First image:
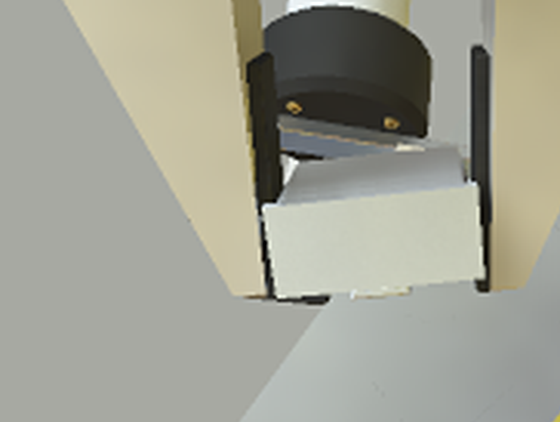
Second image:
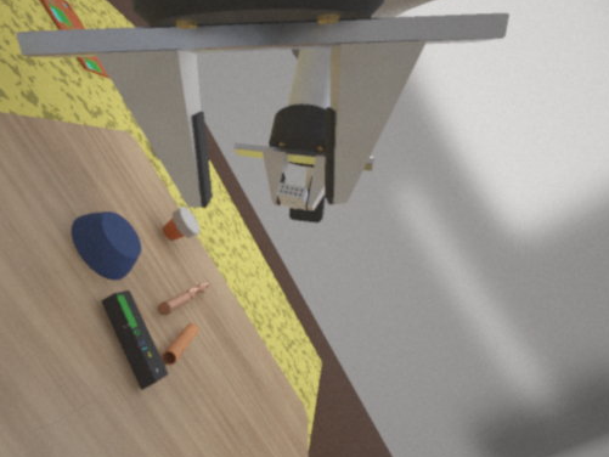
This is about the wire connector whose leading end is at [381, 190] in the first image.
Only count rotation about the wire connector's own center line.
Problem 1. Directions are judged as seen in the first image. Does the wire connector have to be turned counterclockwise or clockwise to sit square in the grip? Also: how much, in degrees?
Clockwise, 4°
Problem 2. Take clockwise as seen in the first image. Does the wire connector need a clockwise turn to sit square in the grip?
Yes
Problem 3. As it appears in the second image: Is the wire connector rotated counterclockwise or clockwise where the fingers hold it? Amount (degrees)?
Clockwise, 4°
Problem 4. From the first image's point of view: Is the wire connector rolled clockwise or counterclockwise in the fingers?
Counterclockwise
